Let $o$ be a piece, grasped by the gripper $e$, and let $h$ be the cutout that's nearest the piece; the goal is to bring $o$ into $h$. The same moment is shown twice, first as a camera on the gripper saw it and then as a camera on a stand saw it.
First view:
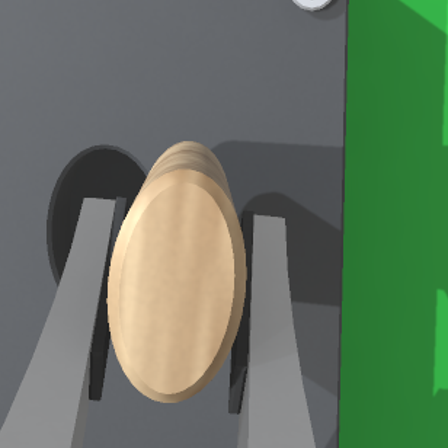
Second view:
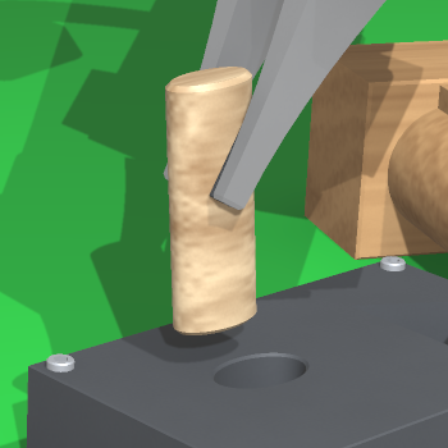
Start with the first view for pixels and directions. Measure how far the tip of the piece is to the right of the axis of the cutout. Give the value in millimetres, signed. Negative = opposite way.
12.3
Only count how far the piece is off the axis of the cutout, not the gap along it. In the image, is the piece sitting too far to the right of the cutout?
Yes
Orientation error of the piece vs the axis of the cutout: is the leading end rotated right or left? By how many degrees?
3° left
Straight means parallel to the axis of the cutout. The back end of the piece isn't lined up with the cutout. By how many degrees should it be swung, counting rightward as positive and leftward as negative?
-3°
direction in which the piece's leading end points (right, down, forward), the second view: [0.04, 0.92, 0.39]
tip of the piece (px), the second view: x=215, y=322
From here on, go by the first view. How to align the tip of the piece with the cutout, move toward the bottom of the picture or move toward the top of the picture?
down
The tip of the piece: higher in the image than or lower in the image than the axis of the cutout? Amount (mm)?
3.9 mm higher
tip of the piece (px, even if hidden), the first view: x=183, y=221
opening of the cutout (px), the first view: x=106, y=236
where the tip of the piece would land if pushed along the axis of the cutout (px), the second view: x=213, y=358
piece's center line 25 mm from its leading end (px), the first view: x=181, y=242
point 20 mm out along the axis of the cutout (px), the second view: x=265, y=292
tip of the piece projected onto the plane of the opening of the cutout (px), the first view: x=187, y=210
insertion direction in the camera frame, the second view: [-0.04, 0.92, 0.38]
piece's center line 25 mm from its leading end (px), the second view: x=212, y=225
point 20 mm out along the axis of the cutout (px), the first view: x=89, y=262
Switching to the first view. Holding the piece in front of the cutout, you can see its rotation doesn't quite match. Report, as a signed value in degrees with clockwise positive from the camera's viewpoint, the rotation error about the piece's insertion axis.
+6 degrees
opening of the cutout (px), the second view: x=260, y=370
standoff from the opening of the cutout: 9.3 mm
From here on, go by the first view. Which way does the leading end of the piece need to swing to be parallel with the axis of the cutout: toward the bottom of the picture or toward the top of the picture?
up
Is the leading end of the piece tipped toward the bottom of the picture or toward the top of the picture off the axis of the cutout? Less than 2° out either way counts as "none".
down
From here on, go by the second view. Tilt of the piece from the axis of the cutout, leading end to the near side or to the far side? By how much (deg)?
1° to the far side
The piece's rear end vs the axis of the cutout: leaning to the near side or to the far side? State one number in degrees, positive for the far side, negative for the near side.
-1
